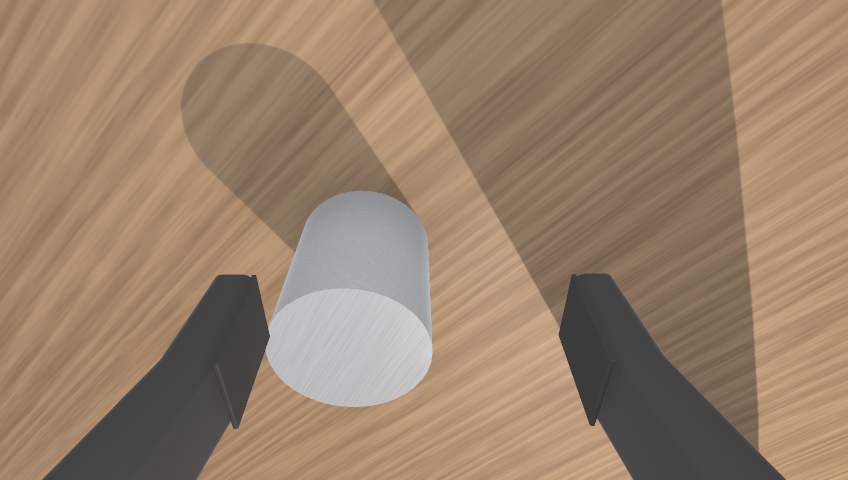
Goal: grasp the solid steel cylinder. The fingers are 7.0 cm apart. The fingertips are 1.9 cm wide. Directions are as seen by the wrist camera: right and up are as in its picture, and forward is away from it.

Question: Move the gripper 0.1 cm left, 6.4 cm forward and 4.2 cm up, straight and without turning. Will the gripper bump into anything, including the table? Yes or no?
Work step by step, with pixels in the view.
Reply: Path of the gripper's tip: (415, 306) to (414, 167)
Height above the table: 11.0 cm to 3.3 cm
Nothing is in the way.
Answer: No
